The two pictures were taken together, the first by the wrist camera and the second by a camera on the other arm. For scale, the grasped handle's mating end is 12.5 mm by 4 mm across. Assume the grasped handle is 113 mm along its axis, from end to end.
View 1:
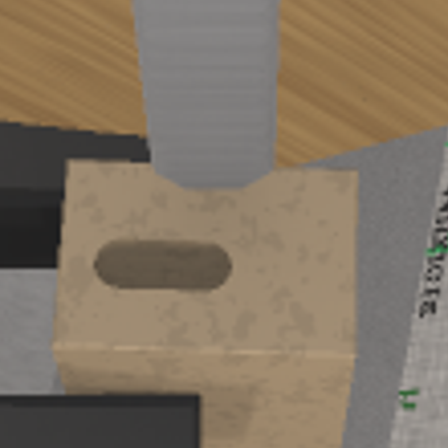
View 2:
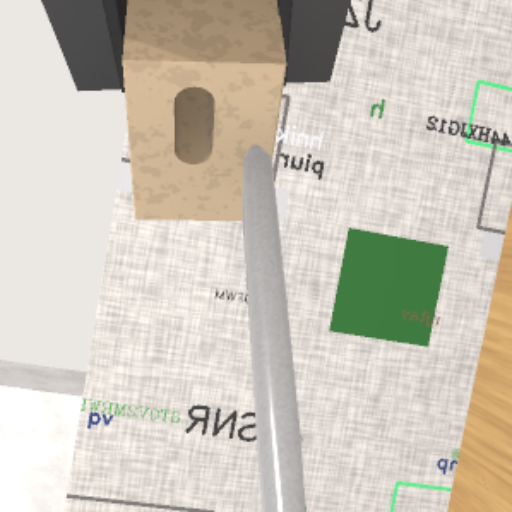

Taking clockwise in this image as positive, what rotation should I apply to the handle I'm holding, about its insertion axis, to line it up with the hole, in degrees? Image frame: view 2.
+3°
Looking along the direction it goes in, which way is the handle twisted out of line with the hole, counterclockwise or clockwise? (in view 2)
It's twisted 3° counterclockwise out of line.
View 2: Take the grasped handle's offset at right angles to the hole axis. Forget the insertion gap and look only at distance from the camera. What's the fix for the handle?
Move it toward the camera.
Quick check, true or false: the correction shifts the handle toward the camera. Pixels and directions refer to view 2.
True
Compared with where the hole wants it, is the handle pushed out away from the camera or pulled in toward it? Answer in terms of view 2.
Pushed out
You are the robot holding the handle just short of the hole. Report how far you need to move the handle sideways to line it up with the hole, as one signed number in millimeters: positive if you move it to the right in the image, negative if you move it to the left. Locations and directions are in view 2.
-8 mm
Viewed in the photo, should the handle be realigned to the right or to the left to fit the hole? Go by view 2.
Left
